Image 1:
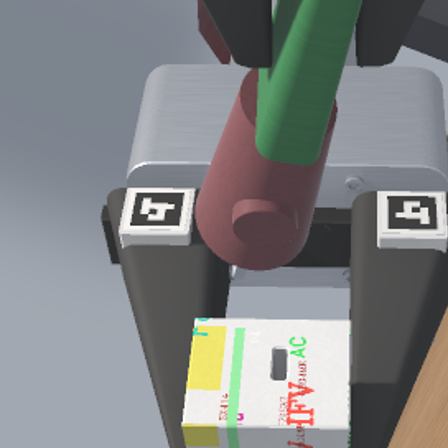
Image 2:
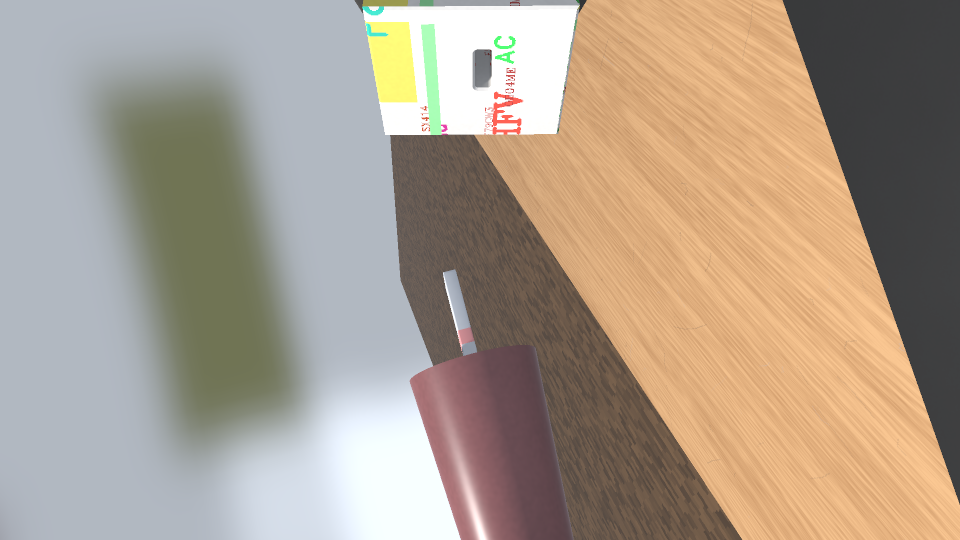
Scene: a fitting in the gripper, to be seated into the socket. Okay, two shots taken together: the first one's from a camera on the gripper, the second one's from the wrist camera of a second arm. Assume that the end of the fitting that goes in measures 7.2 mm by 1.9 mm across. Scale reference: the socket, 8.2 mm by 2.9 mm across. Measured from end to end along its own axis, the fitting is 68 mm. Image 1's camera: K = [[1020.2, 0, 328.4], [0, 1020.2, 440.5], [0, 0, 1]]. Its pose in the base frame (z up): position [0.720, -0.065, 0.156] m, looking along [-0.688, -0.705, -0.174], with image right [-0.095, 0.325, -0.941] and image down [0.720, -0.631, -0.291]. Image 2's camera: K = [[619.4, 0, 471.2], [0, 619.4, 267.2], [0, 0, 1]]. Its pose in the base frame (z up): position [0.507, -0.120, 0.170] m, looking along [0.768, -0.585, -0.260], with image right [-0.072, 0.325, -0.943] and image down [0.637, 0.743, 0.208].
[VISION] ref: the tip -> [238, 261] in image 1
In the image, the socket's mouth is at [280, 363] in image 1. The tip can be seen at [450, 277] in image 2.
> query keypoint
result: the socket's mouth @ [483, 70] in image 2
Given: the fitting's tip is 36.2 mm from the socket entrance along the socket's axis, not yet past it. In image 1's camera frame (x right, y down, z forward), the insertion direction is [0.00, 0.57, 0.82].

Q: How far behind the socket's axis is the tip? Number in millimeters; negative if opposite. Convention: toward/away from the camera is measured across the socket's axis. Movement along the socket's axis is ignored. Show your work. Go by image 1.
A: Image 1: tip at [238, 261], socket at [280, 363]
Image 2: tip at [450, 277], socket at [483, 70]
Let g be the gap along the axis, d the offset away from image 1's camera, and s the offset to the right in image 1
s ≈ -6.2 mm
In image 1 it looks 17.8 mm out along the axis: 0.63 g + 0.78 d + 0.02 s = 17.8
In image 2 it looks 29.3 mm out along the axis: 0.67 g - 0.74 d - 0.07 s = 29.3
Solving: g = 36.2 mm, d = -6.2 mm
Final answer: -6.2
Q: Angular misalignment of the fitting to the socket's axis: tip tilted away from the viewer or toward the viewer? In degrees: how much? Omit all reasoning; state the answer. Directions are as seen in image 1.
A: 14° away
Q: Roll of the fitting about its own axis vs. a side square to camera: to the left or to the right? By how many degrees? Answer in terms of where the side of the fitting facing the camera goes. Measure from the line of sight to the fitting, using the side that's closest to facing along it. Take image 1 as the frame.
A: 12° right
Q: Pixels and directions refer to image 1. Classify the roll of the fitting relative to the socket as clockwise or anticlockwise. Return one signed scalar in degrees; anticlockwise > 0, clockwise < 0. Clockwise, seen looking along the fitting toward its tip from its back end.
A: 2
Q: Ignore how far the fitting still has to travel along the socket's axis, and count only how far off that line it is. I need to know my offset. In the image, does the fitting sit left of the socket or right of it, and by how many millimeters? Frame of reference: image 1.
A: Left of it, 6.2 mm
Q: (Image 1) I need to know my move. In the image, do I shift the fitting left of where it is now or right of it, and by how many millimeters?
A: Right of it, 6.2 mm
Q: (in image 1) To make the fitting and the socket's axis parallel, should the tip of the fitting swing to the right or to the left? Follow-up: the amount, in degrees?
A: 13° right
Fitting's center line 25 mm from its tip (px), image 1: [266, 173]
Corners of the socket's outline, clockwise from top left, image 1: [274, 347], [288, 347], [286, 379], [272, 378]
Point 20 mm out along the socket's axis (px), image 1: [276, 296]
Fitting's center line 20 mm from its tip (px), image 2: [484, 410]
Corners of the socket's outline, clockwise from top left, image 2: [474, 51], [492, 50], [491, 89], [474, 89]
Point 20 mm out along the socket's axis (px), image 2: [485, 162]
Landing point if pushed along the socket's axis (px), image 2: [452, 101]
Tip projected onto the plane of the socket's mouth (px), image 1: [251, 390]
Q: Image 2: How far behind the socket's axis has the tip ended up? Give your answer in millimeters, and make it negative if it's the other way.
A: 7.1
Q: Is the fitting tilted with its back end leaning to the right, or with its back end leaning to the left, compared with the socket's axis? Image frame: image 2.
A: Right
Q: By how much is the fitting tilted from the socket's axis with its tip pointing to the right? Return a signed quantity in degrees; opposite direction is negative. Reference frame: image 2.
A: -14
